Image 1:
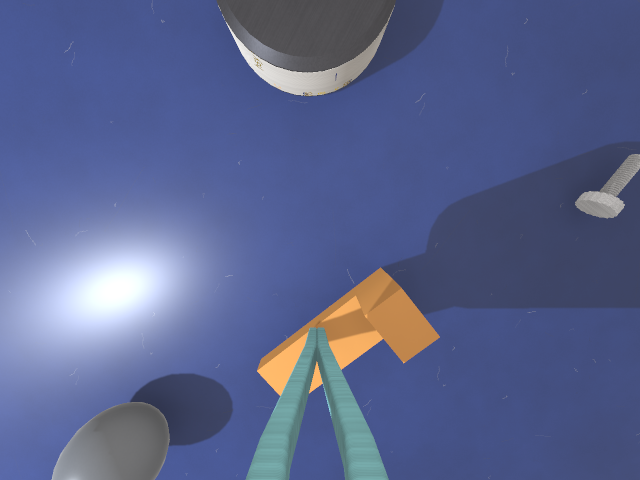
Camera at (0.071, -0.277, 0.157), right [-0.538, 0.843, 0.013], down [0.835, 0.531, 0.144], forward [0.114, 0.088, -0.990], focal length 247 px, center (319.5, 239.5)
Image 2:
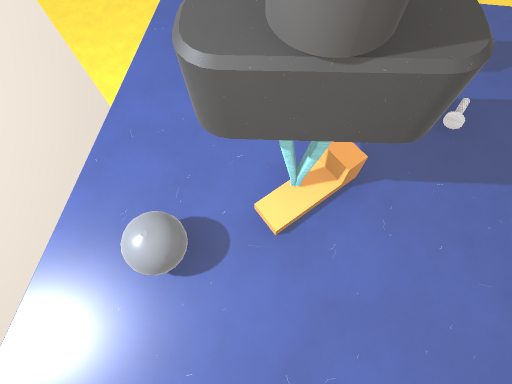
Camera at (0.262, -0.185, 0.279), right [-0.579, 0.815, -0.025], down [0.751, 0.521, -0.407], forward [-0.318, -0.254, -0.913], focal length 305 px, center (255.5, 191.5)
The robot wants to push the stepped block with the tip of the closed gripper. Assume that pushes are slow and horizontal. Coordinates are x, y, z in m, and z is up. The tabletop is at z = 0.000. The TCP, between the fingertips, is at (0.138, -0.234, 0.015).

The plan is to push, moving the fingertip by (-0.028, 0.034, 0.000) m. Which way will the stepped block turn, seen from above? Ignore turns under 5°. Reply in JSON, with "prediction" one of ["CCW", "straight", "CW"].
{"prediction": "straight"}

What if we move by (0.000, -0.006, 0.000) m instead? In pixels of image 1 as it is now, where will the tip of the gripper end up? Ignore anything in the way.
(308, 331)
